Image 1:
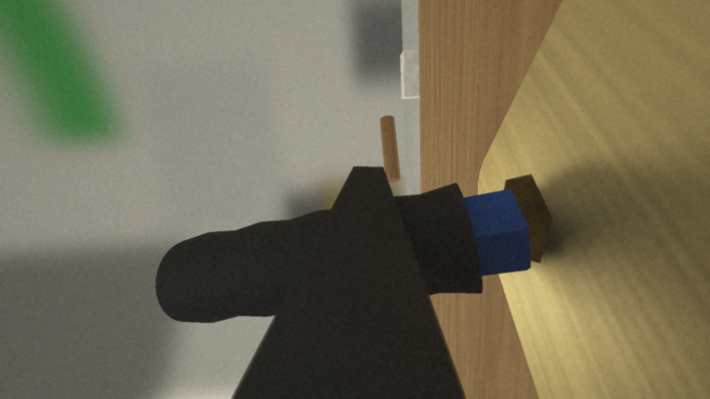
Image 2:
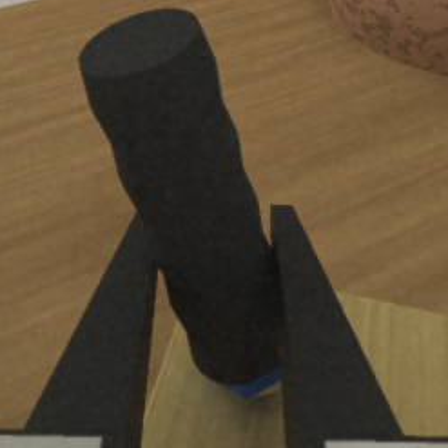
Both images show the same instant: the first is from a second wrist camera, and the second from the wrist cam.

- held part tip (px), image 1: (514, 228)
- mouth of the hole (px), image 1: (521, 217)
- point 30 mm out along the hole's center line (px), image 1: (324, 231)
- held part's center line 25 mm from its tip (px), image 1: (354, 253)
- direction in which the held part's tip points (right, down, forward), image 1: [0.95, -0.19, -0.24]
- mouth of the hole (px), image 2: (253, 356)
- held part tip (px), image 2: (251, 360)
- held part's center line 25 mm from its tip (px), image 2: (210, 244)
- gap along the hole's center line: 1.6 mm
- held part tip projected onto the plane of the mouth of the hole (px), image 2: (251, 366)
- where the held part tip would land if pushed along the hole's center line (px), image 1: (525, 227)

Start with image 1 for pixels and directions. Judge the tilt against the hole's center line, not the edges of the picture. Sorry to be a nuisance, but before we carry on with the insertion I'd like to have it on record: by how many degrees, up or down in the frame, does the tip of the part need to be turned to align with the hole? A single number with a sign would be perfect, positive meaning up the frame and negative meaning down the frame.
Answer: -6°

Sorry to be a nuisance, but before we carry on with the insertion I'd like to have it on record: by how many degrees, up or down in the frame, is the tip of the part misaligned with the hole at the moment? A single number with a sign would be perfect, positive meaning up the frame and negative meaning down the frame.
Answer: +6°

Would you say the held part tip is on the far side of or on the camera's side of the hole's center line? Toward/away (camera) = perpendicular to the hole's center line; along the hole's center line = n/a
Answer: camera's side

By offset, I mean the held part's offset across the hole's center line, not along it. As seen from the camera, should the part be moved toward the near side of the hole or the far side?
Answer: far

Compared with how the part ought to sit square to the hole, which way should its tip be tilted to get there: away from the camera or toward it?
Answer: Away from the camera

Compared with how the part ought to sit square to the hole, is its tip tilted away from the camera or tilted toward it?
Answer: Toward it

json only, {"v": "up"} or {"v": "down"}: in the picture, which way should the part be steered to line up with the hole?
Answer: {"v": "up"}

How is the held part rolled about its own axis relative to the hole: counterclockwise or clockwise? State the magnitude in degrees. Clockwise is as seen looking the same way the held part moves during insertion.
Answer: 5° counterclockwise
